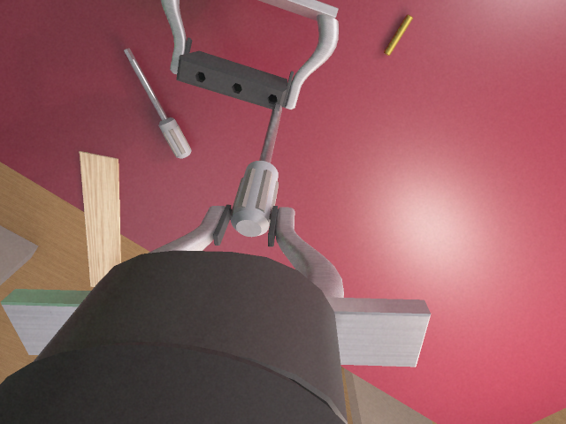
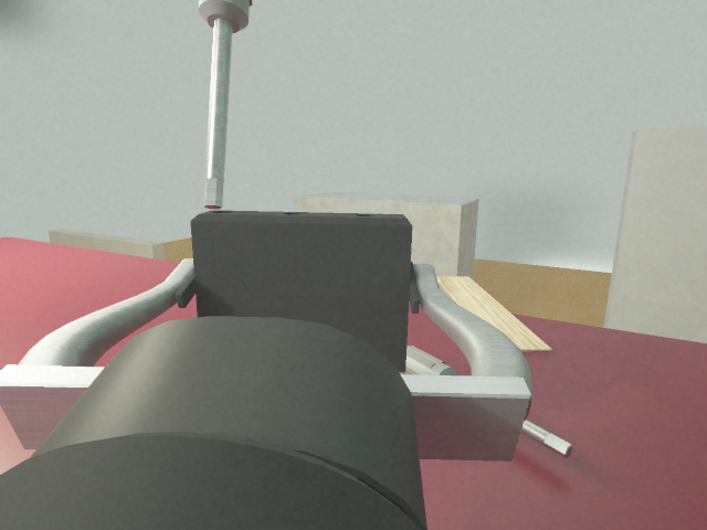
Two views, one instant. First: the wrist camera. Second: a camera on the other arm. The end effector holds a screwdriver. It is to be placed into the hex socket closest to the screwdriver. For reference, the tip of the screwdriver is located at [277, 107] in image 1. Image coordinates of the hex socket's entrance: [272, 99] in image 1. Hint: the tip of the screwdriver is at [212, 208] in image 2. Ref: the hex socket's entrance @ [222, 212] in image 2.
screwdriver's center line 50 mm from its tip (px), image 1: [267, 149]
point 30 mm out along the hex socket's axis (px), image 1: [270, 108]
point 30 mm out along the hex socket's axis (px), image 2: [217, 121]
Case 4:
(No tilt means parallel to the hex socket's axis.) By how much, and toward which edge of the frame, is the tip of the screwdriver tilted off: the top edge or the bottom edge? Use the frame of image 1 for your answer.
16.5° toward the top edge
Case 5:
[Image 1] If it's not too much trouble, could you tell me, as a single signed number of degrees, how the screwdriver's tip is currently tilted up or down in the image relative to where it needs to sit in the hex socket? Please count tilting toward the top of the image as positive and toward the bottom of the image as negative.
+16.5°
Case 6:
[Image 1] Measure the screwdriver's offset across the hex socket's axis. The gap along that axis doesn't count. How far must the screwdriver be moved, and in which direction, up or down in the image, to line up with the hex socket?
5 mm up
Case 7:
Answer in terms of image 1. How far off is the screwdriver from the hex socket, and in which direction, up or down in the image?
5 mm down
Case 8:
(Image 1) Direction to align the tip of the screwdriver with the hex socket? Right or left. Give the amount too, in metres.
left, 0.004 m
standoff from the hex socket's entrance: 0.001 m
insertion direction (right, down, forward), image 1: [0.00, -0.47, 0.88]
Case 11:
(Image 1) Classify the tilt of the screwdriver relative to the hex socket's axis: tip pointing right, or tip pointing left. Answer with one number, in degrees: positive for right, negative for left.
5.2
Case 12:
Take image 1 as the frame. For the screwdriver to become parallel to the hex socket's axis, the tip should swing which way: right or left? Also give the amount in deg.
left, 5.2°
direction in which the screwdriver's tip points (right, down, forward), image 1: [0.09, -0.70, 0.71]
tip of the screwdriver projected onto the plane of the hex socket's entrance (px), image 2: [213, 210]
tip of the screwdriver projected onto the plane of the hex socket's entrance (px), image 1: [277, 107]
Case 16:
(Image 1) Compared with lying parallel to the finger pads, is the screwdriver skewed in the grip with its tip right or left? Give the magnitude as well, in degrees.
right, 3.3°
